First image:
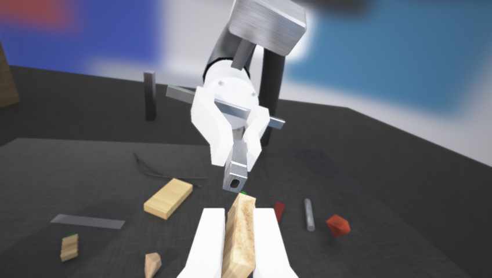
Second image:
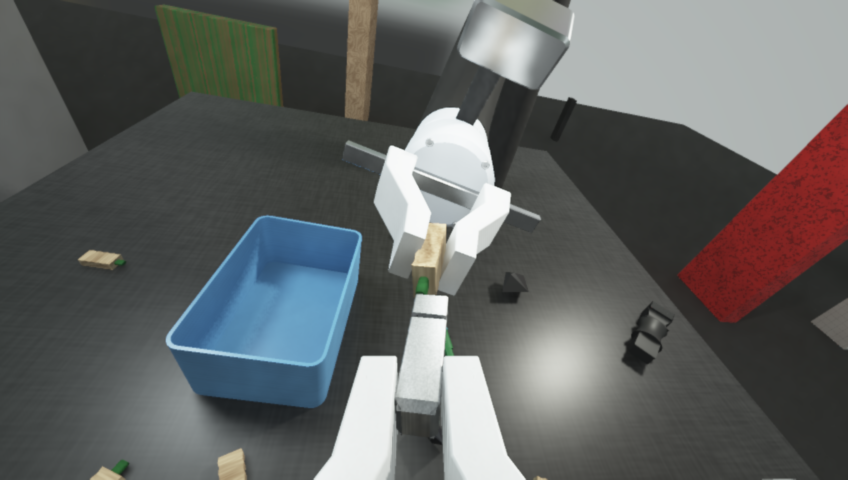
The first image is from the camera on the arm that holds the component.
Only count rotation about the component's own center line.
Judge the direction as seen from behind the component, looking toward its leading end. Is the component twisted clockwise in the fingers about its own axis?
yes

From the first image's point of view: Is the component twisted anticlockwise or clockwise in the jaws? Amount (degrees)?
clockwise, 22 degrees

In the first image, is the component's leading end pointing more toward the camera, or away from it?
away

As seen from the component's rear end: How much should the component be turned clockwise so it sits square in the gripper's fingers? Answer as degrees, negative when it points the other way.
-22

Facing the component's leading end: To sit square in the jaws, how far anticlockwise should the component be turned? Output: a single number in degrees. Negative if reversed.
-22
